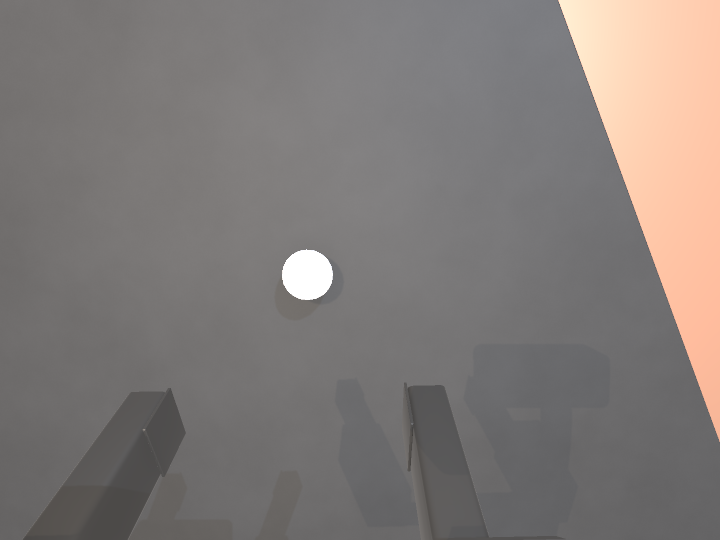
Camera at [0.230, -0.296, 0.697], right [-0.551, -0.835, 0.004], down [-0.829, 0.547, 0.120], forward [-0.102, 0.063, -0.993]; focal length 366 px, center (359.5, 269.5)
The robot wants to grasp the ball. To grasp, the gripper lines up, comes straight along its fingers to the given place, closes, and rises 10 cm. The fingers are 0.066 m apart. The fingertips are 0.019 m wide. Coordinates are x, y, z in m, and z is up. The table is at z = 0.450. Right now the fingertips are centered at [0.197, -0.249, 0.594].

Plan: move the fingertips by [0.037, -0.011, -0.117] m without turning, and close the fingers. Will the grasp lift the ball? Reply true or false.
false

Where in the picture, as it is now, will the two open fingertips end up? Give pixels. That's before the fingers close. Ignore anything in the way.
[251, 254] and [361, 251]

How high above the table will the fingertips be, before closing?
0.027 m
